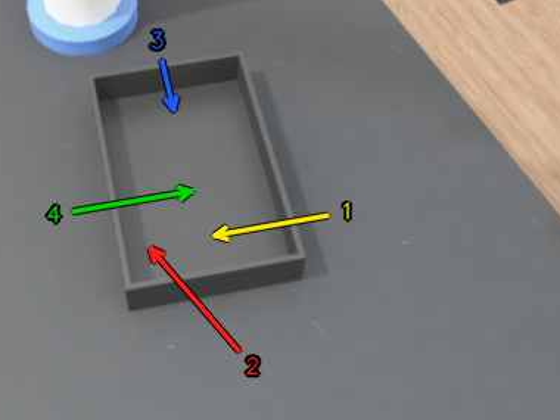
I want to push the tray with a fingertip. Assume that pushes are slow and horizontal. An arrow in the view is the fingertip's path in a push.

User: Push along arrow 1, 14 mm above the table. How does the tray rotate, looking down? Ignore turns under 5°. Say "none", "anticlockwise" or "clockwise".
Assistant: clockwise
